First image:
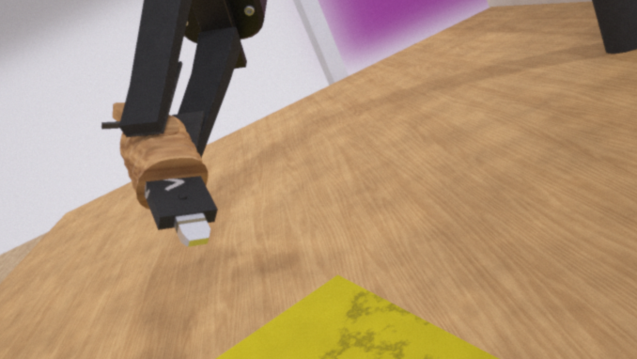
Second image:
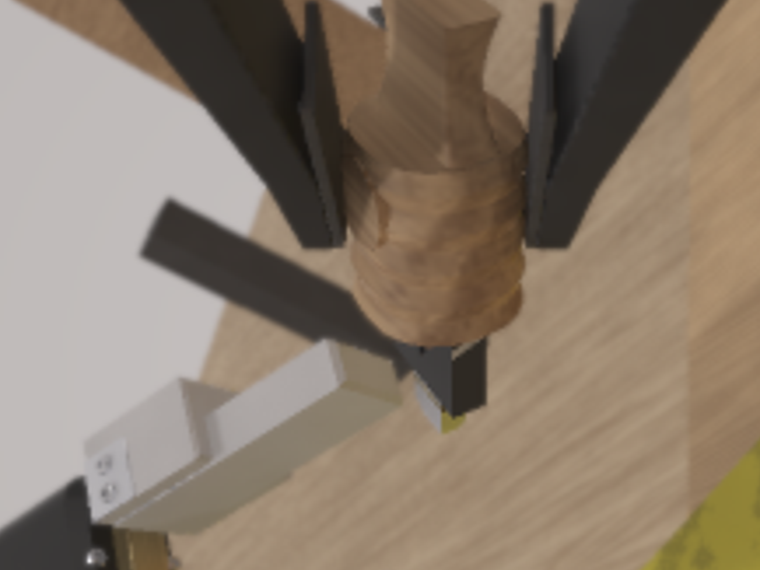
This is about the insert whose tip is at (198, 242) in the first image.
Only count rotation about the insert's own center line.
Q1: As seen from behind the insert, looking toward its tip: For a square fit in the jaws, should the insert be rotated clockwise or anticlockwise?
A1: clockwise

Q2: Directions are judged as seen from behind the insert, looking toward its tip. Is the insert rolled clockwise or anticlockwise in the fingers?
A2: anticlockwise

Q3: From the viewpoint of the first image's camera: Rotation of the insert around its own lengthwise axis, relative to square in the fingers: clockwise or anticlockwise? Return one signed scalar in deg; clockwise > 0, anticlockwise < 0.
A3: 29.2
